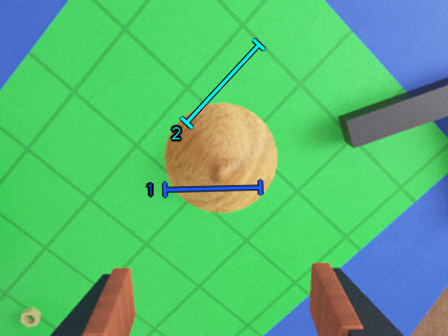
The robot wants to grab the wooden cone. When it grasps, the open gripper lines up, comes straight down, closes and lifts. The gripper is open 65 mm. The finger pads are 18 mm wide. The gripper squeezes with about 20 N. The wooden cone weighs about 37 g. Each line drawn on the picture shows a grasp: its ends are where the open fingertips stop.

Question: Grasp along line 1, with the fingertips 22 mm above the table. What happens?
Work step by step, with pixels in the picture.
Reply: Open fingertips: (164, 189) and (260, 187)
Way in: clear.
The fingers overlap it by 10 mm from their tips.
They meet a corner or a slope.
That's too steep for friction to hold.
Answer: It slips out of the fingers as they lift.
